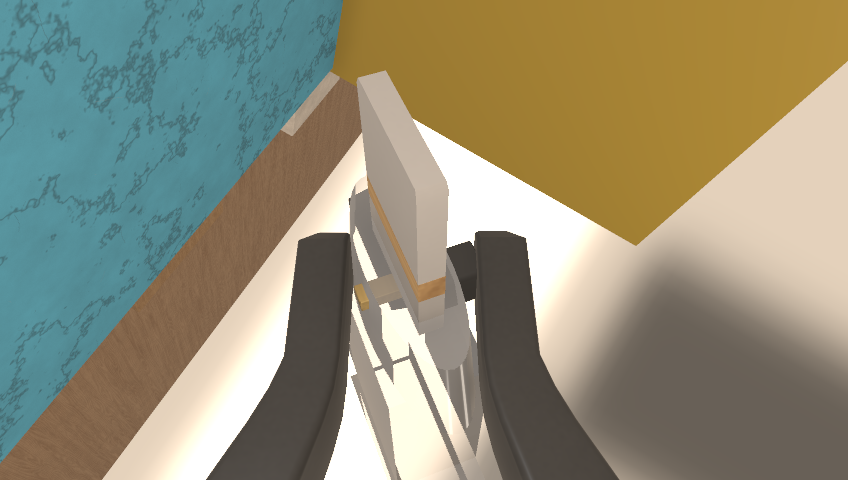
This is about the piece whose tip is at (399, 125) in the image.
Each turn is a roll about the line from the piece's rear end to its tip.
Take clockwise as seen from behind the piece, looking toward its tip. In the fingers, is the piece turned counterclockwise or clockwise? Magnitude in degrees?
Clockwise, 21.1°
